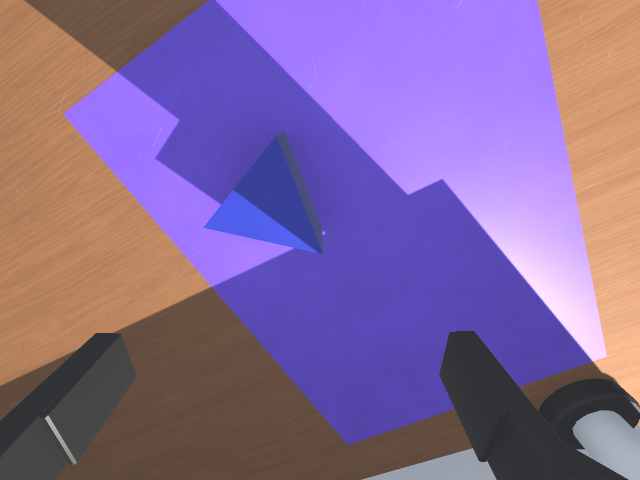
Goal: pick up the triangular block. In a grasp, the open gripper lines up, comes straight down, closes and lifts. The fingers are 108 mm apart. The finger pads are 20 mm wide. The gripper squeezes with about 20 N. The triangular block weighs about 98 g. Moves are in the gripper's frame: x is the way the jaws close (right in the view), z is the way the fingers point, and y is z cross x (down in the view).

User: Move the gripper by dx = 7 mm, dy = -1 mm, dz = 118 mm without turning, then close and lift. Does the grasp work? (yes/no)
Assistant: no

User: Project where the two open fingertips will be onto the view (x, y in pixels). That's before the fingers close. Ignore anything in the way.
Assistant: (238, 226) and (386, 226)

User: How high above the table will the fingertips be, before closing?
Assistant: 17 mm
